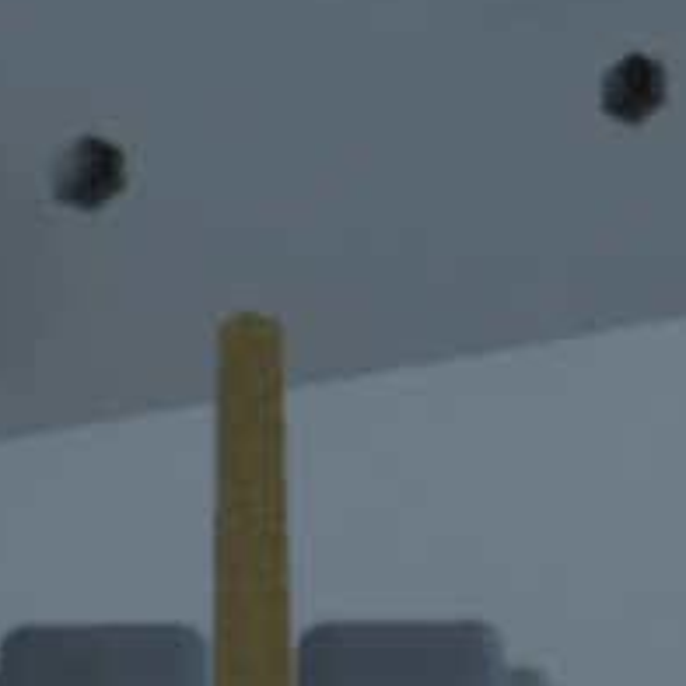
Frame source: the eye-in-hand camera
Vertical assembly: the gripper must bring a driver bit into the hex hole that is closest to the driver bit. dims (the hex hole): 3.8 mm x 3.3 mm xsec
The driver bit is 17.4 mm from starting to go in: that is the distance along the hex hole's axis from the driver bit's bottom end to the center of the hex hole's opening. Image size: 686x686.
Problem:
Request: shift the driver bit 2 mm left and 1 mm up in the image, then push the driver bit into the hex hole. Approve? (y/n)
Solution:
No. Swing the driver bit's tail end 18 deg right, pivoting on its tip. Then make that move, and push it straight in.
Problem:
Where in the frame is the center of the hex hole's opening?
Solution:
[89, 174]
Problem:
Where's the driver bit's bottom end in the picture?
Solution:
[249, 340]
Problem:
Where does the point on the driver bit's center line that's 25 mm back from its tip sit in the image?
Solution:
[252, 671]
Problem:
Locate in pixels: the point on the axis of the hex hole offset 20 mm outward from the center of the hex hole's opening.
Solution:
[224, 351]
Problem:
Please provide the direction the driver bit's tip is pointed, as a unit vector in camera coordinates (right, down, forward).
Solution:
[-0.01, -0.26, 0.97]
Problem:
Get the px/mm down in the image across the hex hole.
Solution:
20.4
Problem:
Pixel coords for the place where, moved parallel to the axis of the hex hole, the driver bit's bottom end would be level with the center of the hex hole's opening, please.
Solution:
[129, 189]
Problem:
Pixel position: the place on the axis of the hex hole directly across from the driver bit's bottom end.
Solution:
[204, 324]
